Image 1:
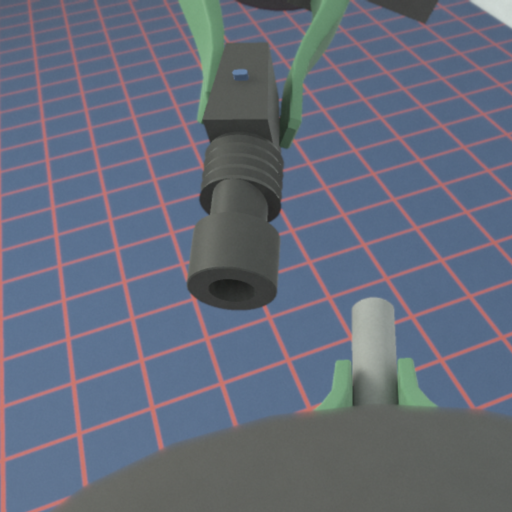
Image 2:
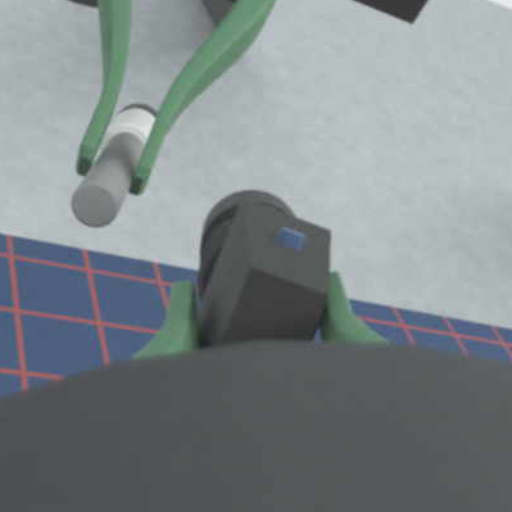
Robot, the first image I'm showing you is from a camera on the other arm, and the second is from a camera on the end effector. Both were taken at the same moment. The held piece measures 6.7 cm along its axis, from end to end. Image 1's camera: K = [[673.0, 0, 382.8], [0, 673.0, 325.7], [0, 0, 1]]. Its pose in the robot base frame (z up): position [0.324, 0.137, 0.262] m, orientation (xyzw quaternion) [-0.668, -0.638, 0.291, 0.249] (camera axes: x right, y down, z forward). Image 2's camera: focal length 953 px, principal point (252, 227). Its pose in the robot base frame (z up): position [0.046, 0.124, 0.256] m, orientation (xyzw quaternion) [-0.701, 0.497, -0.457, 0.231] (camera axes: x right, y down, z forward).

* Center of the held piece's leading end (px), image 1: (232, 290)
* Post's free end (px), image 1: (372, 307)
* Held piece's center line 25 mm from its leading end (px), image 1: (241, 199)
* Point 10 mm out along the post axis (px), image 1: (371, 271)
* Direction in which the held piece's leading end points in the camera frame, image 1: [0.01, 0.90, -0.44]
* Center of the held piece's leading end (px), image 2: (251, 238)
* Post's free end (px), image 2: (94, 205)
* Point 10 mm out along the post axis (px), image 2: (87, 218)
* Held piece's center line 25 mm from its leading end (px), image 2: (254, 268)
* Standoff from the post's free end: 2.1 mm
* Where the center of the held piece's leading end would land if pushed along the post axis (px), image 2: (251, 235)
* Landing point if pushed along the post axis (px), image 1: (231, 298)
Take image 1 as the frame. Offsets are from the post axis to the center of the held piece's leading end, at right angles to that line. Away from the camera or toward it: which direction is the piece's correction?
Away from the camera.
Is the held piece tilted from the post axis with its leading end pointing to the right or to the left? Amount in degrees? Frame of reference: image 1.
Left, 1 degree
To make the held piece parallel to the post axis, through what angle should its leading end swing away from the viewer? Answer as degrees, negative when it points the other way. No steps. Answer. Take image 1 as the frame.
-5
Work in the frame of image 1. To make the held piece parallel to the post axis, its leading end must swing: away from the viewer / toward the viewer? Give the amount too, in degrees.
Toward, 5 degrees
